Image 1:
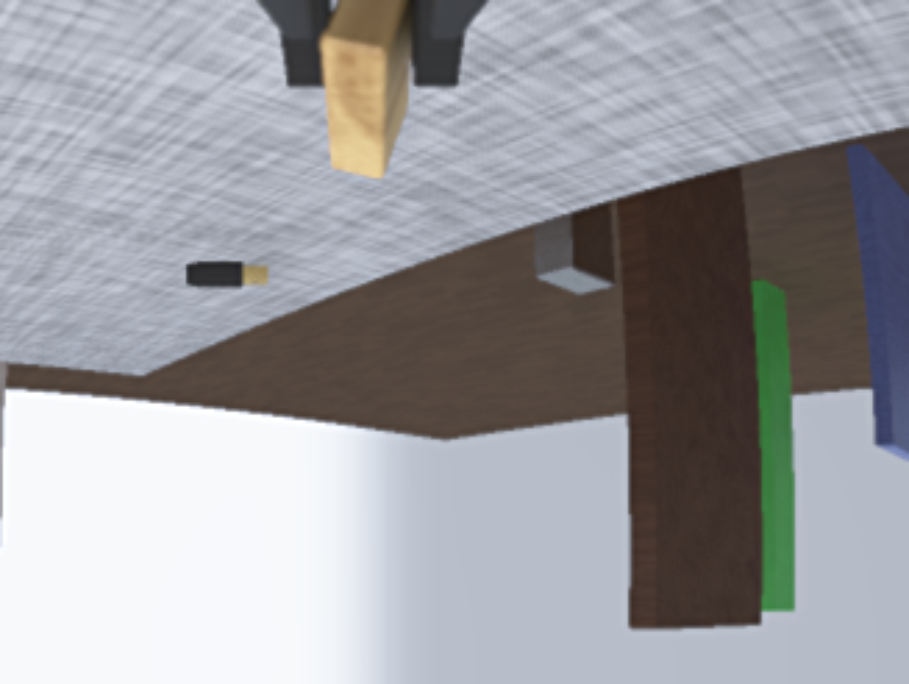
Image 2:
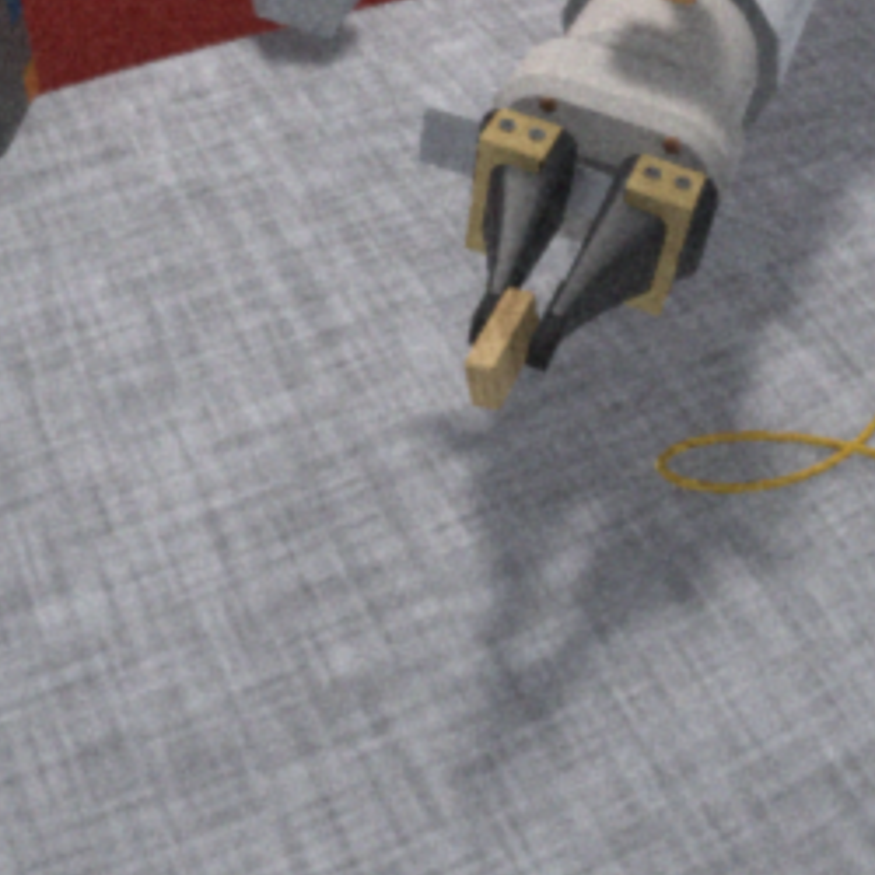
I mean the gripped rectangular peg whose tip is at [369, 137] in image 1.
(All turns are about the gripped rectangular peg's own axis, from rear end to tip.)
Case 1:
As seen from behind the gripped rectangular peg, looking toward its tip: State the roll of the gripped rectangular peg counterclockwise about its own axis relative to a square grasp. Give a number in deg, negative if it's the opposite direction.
-16

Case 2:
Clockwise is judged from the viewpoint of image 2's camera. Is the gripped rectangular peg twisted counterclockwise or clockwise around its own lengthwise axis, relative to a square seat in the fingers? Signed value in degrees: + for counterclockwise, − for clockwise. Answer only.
16

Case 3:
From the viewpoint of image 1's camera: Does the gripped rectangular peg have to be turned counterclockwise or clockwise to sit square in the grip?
Counterclockwise
